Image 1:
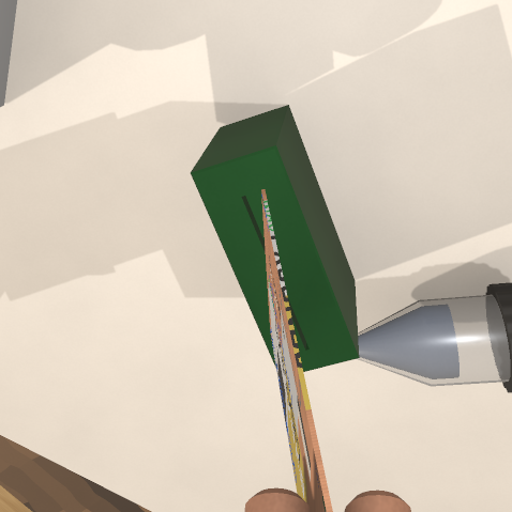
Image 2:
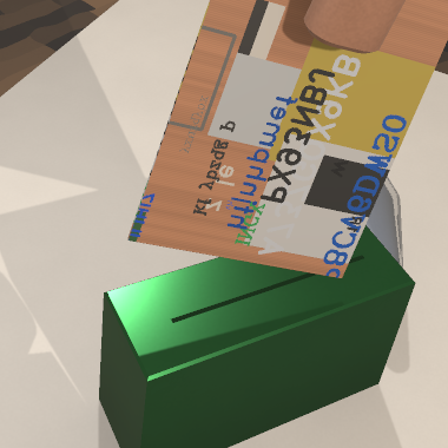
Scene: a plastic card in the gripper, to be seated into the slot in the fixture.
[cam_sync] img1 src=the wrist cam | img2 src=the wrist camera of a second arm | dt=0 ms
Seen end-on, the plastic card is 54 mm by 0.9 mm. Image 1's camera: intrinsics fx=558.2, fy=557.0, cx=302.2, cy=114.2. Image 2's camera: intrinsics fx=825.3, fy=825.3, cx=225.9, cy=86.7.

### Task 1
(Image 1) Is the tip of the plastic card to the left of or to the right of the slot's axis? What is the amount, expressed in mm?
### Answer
3.1 mm left

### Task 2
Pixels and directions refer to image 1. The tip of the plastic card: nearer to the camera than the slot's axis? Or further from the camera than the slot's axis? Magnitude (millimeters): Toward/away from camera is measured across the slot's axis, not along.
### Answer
9.7 mm nearer

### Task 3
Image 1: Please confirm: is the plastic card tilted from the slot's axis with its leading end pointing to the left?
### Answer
Yes

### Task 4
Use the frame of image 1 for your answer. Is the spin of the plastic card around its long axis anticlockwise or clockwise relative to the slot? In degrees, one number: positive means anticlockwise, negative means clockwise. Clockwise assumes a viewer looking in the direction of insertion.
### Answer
-18

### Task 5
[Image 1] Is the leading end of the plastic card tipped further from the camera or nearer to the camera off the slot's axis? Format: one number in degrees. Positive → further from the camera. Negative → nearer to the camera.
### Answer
-12

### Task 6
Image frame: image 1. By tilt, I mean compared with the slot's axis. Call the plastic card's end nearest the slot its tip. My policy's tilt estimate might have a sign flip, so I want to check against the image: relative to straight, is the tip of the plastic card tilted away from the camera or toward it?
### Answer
The tip is tilted toward the camera.

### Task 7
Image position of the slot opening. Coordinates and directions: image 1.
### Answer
(276, 276)

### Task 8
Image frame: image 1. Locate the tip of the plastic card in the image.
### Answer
(267, 266)

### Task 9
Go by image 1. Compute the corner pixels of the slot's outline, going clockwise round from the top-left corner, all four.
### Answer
(242, 200), (246, 198), (308, 346), (304, 347)

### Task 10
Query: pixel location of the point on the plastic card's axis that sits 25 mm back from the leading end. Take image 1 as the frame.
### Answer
(282, 346)

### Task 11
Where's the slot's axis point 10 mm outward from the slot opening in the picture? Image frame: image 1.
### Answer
(273, 296)

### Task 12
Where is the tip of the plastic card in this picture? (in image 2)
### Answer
(239, 259)

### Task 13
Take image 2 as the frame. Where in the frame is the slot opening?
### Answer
(273, 287)

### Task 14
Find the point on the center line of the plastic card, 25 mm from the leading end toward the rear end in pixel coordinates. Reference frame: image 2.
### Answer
(276, 166)

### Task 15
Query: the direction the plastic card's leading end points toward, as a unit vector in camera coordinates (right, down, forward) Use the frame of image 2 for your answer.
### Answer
[-0.33, 0.90, 0.30]

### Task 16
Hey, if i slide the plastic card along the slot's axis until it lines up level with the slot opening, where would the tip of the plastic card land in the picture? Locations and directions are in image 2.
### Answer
(233, 292)

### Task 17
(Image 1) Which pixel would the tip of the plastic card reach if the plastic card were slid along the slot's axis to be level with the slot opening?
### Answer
(272, 245)
